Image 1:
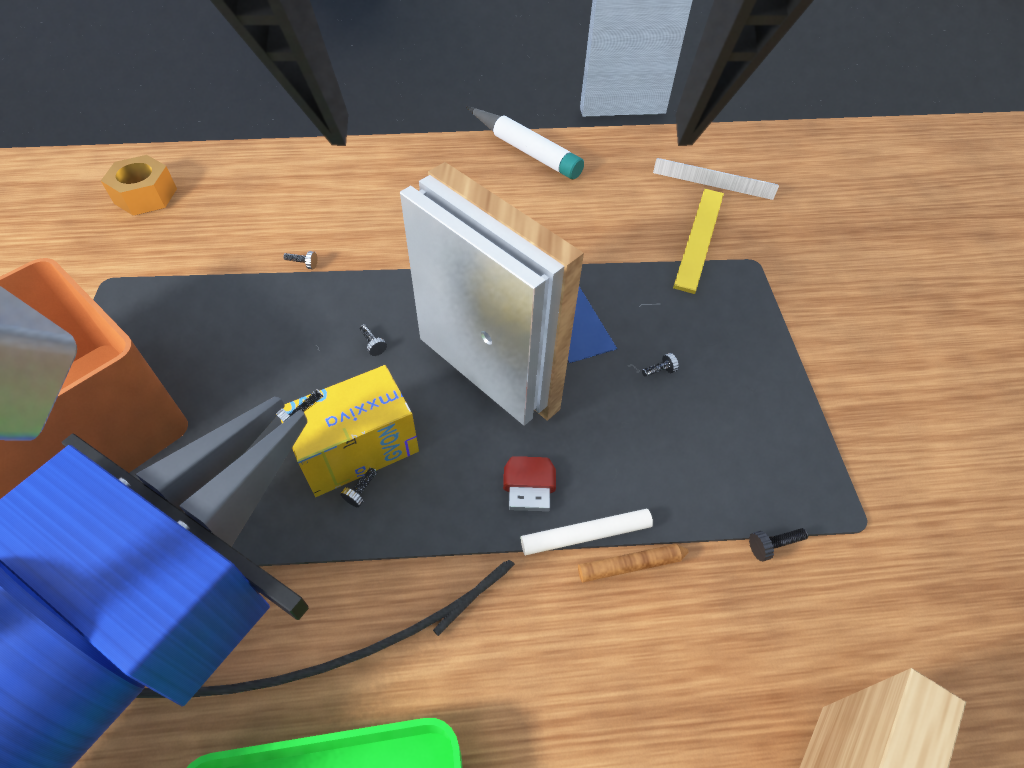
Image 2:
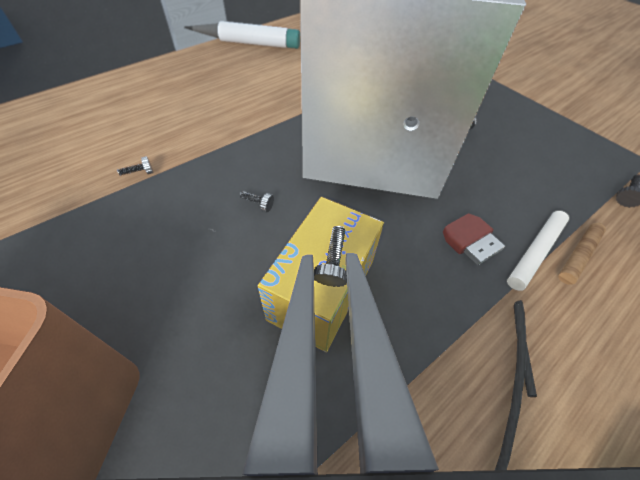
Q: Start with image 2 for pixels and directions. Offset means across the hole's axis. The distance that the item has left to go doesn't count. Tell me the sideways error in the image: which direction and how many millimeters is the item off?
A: Left, 25.0 mm
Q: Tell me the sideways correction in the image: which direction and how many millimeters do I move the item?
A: Right, 25.0 mm
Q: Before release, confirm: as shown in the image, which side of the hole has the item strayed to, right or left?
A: Left
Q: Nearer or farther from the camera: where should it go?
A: farther
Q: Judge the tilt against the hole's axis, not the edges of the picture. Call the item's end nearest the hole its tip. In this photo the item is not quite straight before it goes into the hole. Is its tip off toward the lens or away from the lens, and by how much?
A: Toward the lens, 9°
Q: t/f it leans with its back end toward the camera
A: false
